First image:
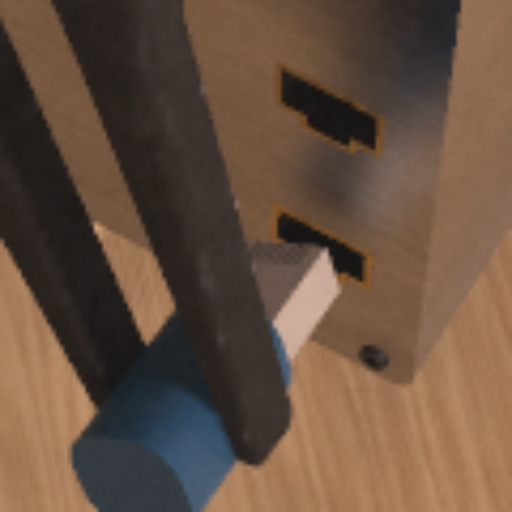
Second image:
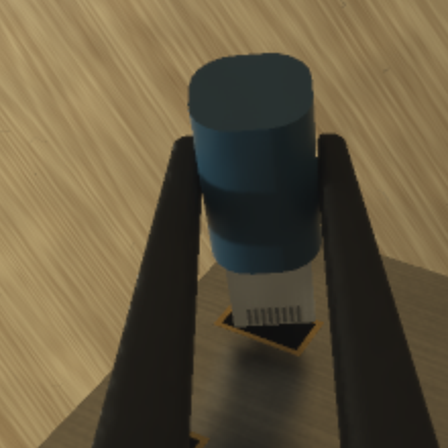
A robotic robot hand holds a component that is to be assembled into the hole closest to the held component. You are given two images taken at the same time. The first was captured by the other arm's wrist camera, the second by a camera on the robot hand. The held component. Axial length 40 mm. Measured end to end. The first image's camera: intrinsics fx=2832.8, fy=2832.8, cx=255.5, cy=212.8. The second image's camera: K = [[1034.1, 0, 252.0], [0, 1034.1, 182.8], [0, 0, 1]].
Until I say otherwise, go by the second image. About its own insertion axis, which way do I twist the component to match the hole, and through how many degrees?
Clockwise, through 27 degrees.
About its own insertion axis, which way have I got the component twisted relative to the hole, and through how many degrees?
Counterclockwise, through 27 degrees.
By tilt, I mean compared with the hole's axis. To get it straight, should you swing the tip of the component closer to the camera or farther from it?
closer
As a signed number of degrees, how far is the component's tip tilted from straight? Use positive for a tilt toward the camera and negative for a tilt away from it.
-13°
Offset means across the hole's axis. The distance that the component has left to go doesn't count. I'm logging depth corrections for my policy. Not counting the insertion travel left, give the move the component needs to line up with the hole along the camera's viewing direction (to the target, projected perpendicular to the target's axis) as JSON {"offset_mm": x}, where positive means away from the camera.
{"offset_mm": 2.2}
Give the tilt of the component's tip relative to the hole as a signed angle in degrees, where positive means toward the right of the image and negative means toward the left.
+8°
